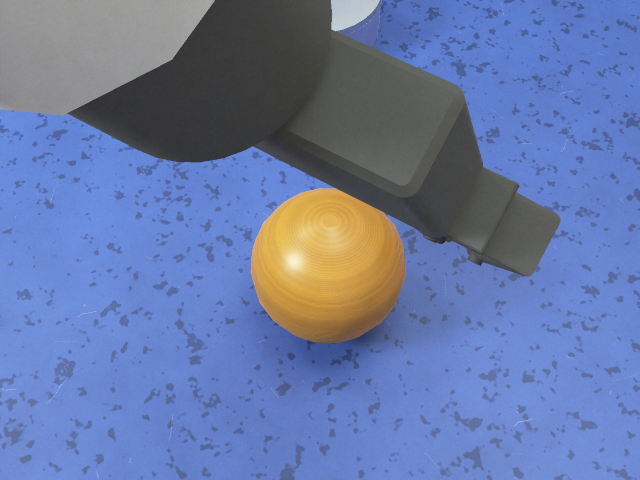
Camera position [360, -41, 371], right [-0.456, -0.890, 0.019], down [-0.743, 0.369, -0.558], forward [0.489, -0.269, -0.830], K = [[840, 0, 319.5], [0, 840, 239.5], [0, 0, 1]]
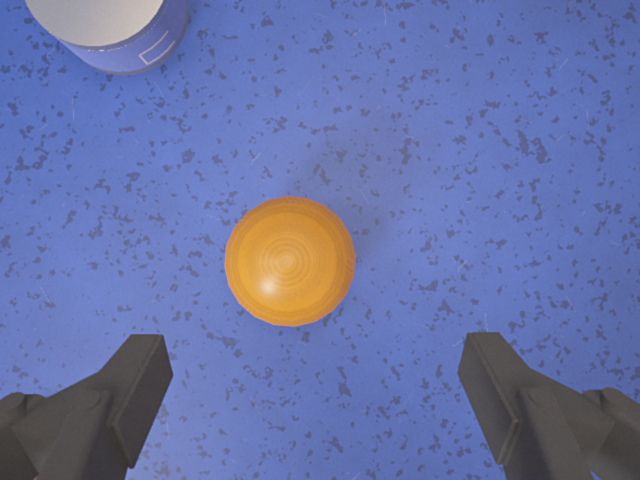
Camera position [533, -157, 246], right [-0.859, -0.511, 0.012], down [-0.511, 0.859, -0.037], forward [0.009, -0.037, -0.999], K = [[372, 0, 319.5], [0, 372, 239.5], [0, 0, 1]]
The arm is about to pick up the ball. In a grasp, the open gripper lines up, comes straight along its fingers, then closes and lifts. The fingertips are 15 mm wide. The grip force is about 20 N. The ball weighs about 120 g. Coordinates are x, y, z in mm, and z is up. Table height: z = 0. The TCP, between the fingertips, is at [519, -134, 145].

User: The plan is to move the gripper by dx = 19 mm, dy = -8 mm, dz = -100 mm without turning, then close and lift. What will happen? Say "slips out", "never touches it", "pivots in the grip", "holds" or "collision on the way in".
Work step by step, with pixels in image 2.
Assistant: Open fingertips: [219, 273] and [365, 272]
Their height above the table: 45 mm
Way in: clear.
The fingers overlap it by 25 mm from their tips.
Width at the pads: 68 mm
Once gripped, the pads press on it about 20° from head-on.
Weight: about 120 g
Center of mass: [290, 260]
The pads can hold that.
Answer: holds

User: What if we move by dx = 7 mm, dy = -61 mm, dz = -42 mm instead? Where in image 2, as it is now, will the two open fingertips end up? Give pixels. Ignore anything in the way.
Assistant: [279, 176] and [481, 176]

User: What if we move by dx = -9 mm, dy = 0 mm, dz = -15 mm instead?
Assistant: [213, 357] and [468, 355]

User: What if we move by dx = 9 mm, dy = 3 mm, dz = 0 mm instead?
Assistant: [135, 347] and [428, 345]

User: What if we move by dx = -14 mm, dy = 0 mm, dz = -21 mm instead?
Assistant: [231, 360] and [472, 358]

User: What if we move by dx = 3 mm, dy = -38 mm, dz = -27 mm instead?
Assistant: [251, 233] and [478, 232]

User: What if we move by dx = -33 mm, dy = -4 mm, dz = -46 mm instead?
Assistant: [292, 358] and [492, 356]

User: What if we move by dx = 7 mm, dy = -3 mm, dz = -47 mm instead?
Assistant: [204, 307] and [402, 306]
